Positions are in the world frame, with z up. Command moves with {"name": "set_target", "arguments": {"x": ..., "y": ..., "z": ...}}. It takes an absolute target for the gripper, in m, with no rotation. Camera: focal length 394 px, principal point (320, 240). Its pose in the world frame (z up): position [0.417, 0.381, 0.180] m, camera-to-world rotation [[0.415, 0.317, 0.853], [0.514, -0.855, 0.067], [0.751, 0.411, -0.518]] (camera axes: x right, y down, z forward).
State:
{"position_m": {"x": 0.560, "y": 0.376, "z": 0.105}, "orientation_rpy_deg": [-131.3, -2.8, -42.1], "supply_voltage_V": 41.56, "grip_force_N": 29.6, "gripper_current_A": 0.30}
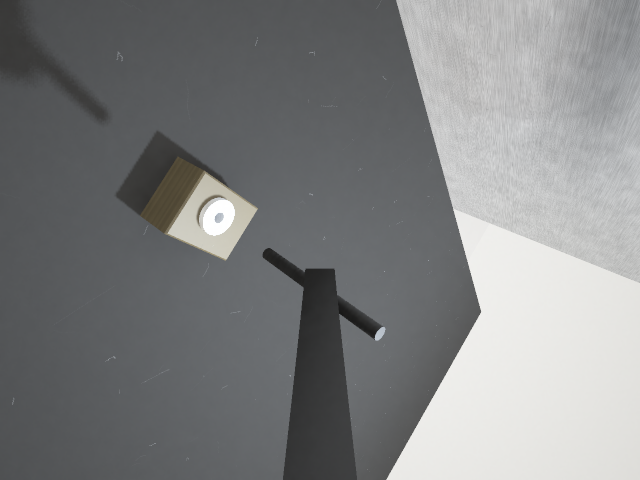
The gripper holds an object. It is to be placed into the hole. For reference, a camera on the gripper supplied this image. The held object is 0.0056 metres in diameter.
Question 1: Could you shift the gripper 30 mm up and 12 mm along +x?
{"name": "set_target", "arguments": {"x": 0.572, "y": 0.376, "z": 0.135}}

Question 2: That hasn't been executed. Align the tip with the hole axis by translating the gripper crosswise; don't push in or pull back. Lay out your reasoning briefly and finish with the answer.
Now at {"x": 0.560, "y": 0.376, "z": 0.105}
Move by {"x": 0.007, "y": 0.002, "z": 0.000}
x: 0.560 + 0.007 = 0.567
y: 0.376 + 0.002 = 0.378
z: 0.105 + 0.000 = 0.105
Final answer: {"name": "set_target", "arguments": {"x": 0.567, "y": 0.378, "z": 0.105}}

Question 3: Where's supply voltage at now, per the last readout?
41.56 V
